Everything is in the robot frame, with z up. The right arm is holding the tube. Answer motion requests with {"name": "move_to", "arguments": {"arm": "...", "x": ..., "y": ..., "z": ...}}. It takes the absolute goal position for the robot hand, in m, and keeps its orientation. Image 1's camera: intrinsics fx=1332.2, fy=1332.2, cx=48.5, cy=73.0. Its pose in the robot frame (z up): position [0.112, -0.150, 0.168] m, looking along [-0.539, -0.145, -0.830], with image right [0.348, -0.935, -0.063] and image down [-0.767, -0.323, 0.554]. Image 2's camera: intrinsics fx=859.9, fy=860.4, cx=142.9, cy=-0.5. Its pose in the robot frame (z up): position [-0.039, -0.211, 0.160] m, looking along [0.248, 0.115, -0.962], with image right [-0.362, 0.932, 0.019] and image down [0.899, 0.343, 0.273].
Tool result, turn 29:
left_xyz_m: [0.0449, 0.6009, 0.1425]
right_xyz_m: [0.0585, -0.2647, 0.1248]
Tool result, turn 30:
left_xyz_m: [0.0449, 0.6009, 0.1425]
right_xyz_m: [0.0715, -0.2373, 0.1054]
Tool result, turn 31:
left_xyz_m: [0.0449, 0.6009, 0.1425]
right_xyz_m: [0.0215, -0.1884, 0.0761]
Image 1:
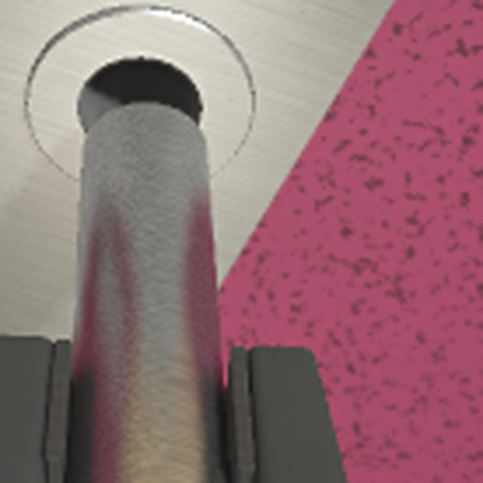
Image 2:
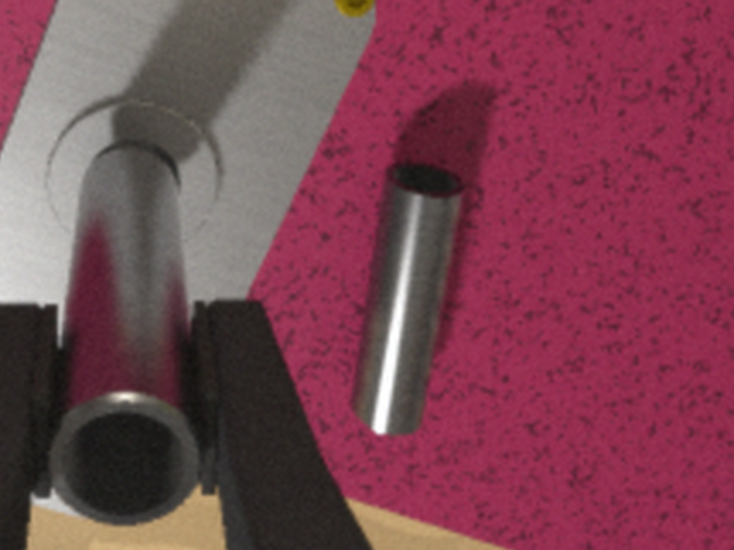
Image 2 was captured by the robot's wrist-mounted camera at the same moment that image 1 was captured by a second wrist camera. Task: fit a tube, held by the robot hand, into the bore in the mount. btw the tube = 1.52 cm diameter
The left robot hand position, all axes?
[0.0449, 0.6009, 0.1425]
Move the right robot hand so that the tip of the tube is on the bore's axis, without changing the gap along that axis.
{"name": "move_to", "arguments": {"arm": "right", "x": 0.0229, "y": -0.1870, "z": 0.0761}}
